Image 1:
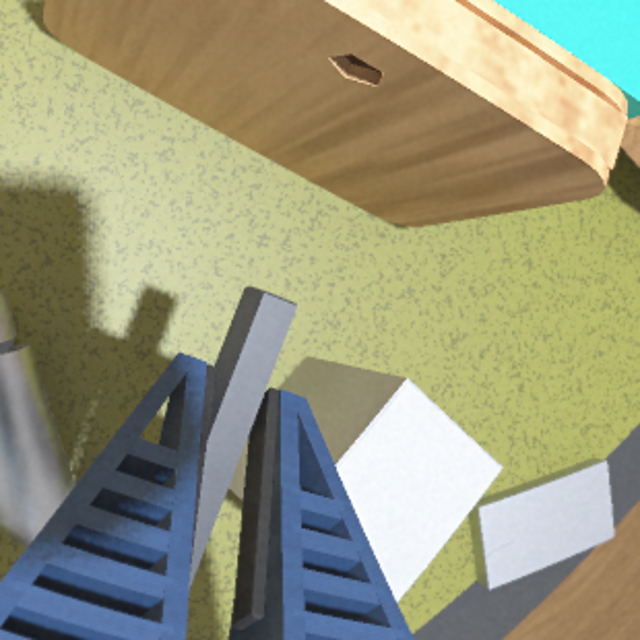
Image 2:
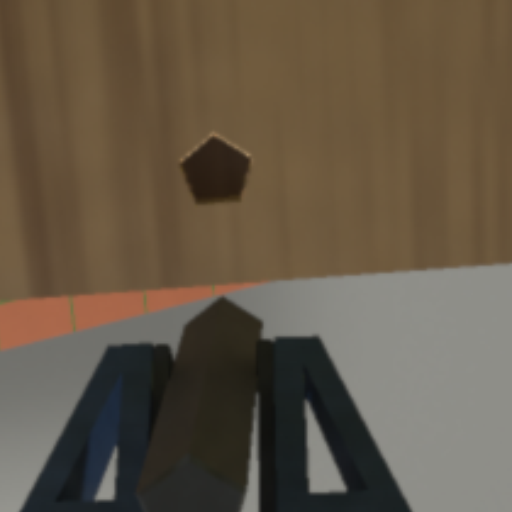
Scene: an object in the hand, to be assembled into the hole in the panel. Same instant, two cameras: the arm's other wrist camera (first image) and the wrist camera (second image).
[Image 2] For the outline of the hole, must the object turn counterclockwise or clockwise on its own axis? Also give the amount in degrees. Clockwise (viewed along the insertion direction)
0 deg
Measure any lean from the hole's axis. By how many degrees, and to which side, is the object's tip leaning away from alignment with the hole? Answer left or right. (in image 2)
4 degrees, right
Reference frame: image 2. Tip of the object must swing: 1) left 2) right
1
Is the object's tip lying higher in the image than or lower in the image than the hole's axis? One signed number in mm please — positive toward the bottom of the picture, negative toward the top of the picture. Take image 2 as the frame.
8.2
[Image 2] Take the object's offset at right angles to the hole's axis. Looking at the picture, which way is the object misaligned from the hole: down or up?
Down
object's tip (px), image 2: (224, 334)
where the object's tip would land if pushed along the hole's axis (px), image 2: (218, 236)
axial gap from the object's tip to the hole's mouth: 38.4 mm
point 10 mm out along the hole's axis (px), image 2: (217, 190)
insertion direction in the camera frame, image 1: [0.38, -0.86, 0.34]
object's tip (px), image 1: (274, 295)
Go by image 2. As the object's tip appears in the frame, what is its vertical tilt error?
Tip tilted down
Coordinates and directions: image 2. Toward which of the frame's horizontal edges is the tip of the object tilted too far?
Toward the bottom edge
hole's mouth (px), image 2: (216, 172)
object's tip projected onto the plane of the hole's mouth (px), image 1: (380, 57)
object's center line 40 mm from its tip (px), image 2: (196, 488)
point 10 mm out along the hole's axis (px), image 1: (332, 124)
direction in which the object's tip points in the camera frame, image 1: [0.34, -0.90, 0.28]
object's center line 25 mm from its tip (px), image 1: (209, 466)
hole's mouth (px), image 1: (357, 70)
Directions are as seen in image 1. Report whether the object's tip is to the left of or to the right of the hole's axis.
right
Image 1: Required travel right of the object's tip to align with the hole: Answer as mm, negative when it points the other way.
-2.5
